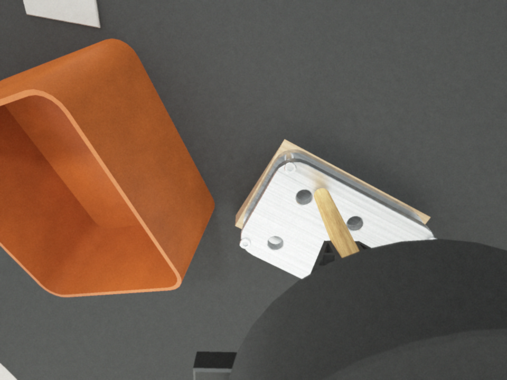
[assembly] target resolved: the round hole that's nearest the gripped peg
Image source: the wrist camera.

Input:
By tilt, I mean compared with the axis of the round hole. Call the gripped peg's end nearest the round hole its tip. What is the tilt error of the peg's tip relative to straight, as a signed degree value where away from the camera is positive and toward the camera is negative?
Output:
+2°

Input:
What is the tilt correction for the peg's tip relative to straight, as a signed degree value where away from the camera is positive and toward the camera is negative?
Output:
-2°

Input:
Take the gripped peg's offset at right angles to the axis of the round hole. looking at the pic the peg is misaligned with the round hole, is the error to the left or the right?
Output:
to the right

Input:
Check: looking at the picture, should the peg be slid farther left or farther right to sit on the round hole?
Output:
Farther left

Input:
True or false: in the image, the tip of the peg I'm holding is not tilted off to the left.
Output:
False

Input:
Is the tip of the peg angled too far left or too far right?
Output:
Too far left
